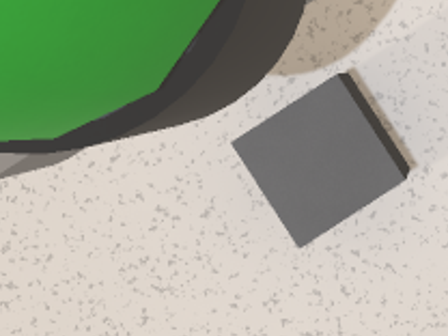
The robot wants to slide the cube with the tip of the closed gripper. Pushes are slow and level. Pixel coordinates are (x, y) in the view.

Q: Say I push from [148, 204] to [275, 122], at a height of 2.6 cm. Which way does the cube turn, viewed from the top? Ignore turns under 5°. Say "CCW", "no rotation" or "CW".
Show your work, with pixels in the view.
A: In the view, it goes mostly right.
The center of mass is at [325, 156].
The push's line passes above the center of mass.
Pushing right, above the center of mass, turns it clockwise.
Answer: CW
